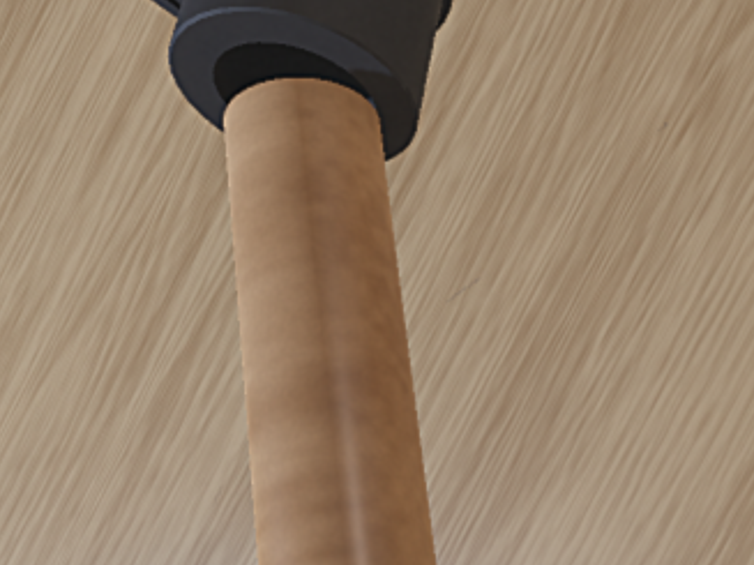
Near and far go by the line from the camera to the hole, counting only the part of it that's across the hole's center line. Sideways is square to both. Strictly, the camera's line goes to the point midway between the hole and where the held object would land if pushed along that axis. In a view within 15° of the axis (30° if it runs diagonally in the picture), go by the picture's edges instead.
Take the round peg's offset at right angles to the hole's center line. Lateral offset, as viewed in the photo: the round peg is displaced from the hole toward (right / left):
Right
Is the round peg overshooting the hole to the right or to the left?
right
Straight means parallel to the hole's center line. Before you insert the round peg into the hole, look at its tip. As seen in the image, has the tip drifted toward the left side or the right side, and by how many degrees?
The left side, 15 degrees
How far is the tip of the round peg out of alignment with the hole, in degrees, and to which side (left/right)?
15 degrees, left
